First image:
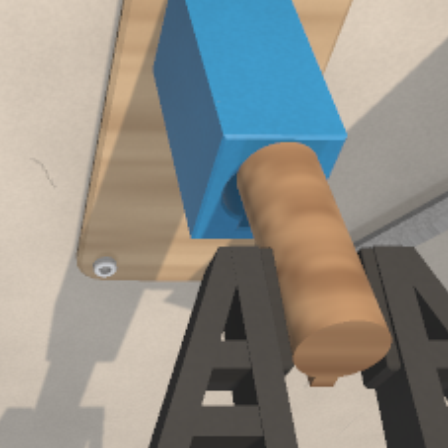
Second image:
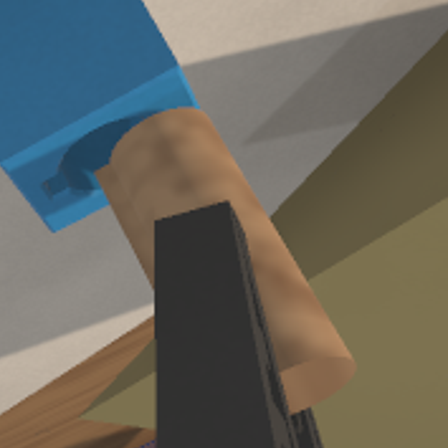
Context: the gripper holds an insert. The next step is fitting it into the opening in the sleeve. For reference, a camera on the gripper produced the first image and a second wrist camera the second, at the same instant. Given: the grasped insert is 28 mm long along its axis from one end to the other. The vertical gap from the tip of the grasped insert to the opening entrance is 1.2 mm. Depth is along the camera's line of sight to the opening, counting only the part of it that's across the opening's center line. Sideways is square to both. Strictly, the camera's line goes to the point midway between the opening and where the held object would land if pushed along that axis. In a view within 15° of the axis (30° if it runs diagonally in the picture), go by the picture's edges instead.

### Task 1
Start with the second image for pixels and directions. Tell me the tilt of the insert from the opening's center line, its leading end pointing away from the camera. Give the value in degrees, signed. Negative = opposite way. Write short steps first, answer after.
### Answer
If it were straight, the insert would be seen about 55° from end-on
It's seen about 57° from end-on
Its rear end leans 57 - 55 = 2° away from the camera, so its leading end points toward the camera
Answer: -2
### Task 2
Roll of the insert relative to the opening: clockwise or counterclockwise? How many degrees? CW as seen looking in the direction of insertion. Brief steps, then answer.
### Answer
Across its leading end, its midline runs from (105, 174) to (217, 113)
Matched to the opening, that would run from (105, 174) to (217, 113)
So it's rolled about 0°
Answer: 0°
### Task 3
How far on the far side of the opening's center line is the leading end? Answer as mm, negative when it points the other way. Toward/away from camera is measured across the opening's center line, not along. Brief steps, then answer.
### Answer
The second image: leading end at (160, 144), opening at (112, 158)
The first image: leading end at (276, 172), opening at (265, 192)
Let g be the gap along the axis, d the offset away from the second image's camera, and s the offset to the right in the second image
s ≈ 4.4 mm
In the second image it looks 0.9 mm out along the axis: 0.82 g + 0.57 d - 0.01 s = 0.9
In the first image it looks 1.9 mm across the axis (right is positive): 0.88 d + 0.48 s = 1.9
Solving: g = 1.3 mm, d = -0.2 mm
Answer: -0.2
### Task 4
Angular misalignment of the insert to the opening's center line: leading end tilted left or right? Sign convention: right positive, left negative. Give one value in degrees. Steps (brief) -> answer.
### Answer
Leading end at (160, 144)
20 mm back along its center line: (254, 314)
If it were straight, that would be at (251, 314)
The difference has a component of 3.1 px right
At about 12.56 px/mm, that's 3.1 / 12.56 = 0.2 mm
Its rear end leans asin(0.2 / 20) = 1° that way, so its leading end points left
Answer: -1
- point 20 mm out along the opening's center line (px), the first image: (302, 313)
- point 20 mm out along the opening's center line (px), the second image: (196, 325)
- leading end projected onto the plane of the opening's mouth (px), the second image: (155, 135)
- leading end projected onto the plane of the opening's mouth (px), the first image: (274, 166)
